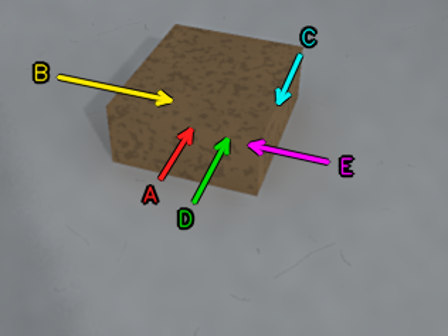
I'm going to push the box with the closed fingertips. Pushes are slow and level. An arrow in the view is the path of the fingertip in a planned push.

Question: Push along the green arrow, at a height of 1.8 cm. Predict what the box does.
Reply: It slides, and turns counterclockwise by about 10° (seen from above).
